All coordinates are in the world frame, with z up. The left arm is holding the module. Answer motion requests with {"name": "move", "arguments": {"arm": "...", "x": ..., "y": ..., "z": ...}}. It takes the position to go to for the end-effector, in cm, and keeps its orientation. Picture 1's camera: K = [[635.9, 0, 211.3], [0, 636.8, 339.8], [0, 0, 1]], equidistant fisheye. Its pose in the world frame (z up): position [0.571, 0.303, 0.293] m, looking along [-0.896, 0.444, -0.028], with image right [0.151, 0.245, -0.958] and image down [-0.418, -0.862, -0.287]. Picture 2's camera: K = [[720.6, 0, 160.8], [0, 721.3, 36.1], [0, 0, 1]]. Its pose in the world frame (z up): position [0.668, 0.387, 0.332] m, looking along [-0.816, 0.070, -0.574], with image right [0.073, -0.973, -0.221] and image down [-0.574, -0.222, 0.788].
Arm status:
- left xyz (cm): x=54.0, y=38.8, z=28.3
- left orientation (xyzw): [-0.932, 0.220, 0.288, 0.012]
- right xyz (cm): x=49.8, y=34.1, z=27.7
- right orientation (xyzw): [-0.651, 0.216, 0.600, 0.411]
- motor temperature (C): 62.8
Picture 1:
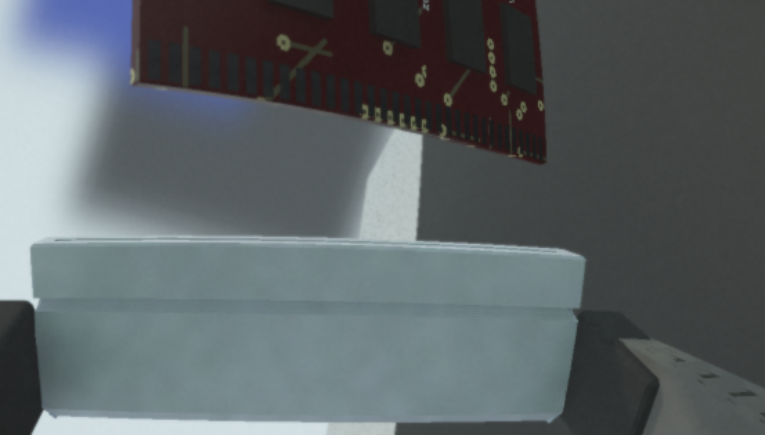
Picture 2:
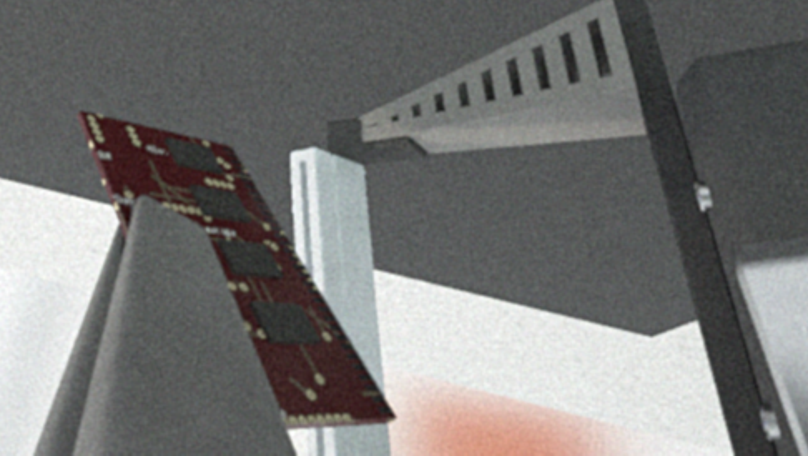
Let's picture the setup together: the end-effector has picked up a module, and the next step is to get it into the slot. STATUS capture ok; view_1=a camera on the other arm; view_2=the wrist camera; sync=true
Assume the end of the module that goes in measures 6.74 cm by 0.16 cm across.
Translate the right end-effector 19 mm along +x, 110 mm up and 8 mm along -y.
{"name": "move", "arguments": {"arm": "right", "x": 51.7, "y": 33.3, "z": 38.7}}
